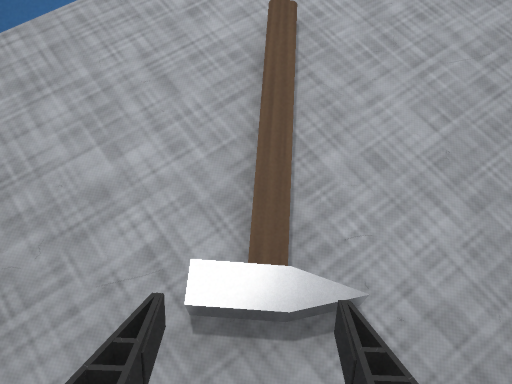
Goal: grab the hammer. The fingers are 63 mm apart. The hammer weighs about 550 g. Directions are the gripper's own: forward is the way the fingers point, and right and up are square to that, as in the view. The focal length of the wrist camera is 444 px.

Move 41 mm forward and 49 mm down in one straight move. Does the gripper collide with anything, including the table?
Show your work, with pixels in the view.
Path of the gripper's tip: (250, 313) to (249, 342)
Height above the table: 114 mm to 50 mm
Nothing is in the way.
Answer: No.

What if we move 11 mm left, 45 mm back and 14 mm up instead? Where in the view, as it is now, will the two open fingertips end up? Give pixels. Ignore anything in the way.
(87, 372) and (327, 381)

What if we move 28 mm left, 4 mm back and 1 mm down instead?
(85, 315) and (260, 322)
